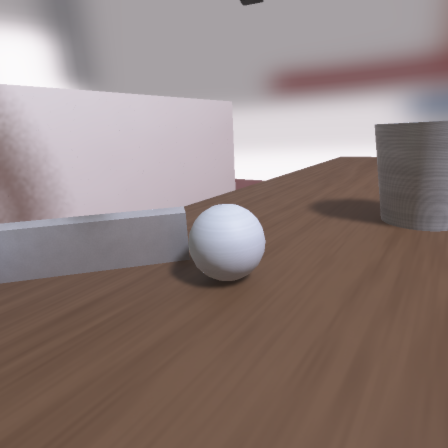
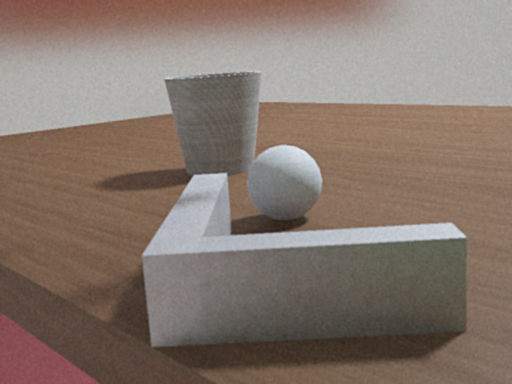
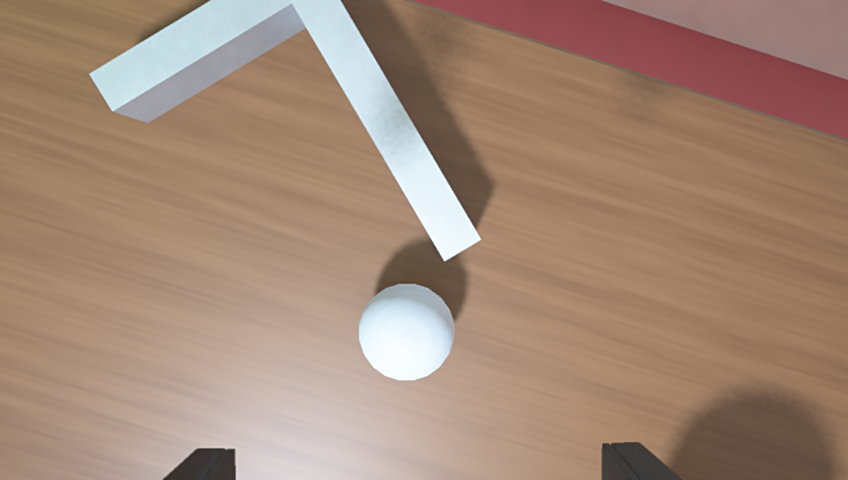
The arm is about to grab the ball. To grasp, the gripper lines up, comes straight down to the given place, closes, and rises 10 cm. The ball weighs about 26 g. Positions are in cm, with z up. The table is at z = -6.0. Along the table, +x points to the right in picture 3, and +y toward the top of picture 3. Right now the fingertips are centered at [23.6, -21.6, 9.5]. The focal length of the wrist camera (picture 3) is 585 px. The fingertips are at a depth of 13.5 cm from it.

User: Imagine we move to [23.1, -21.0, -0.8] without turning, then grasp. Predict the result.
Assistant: The fingers miss it, and close on air.

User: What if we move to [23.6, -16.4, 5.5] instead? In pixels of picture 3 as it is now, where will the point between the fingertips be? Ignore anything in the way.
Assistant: [418, 237]

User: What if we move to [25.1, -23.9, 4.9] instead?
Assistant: [469, 478]

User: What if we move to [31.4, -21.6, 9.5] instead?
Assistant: [757, 470]

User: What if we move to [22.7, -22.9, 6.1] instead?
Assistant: [391, 462]

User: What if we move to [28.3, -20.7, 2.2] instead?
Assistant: [552, 355]

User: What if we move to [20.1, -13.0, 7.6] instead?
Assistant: [282, 109]
